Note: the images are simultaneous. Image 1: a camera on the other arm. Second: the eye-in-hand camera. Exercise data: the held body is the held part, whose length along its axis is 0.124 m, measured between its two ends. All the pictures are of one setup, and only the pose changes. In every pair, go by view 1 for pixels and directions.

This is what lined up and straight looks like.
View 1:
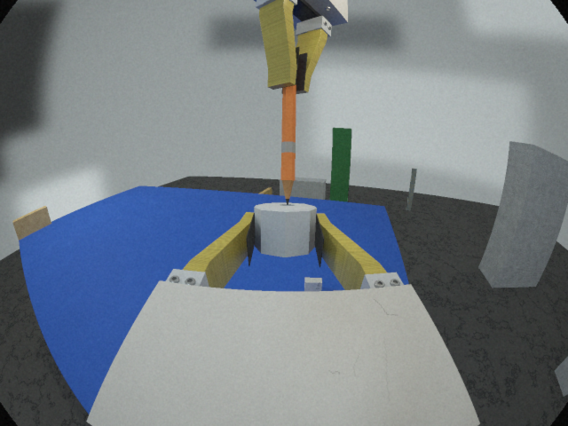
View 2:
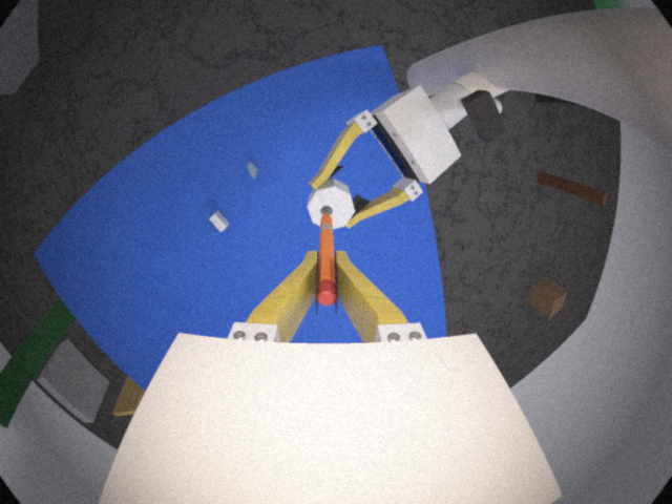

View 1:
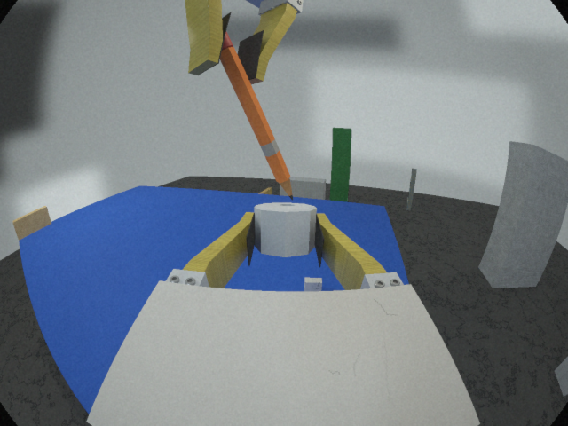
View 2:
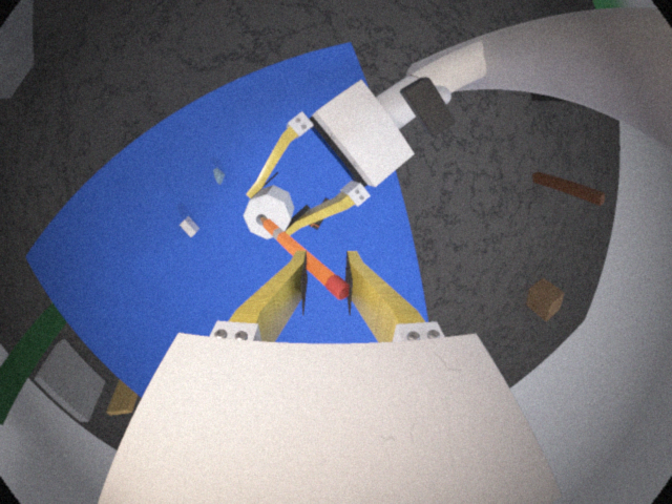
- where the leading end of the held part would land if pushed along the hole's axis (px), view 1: [292, 205]
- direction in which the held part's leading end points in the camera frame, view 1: [0.36, 0.75, 0.55]

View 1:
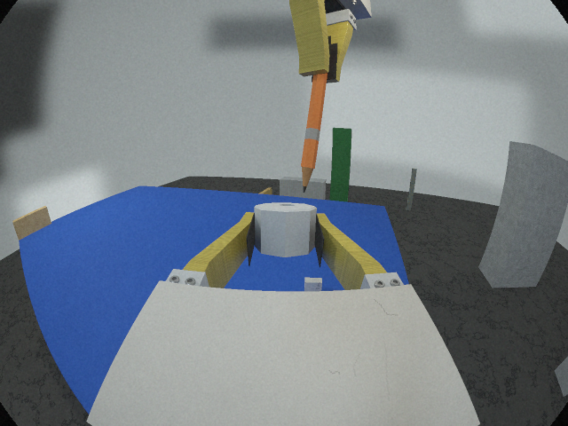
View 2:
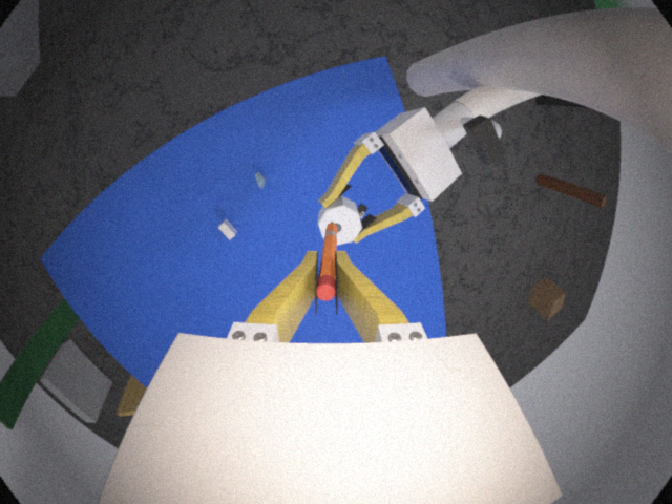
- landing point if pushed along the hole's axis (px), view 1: [303, 205]
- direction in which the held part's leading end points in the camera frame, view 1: [-0.14, 0.97, 0.19]
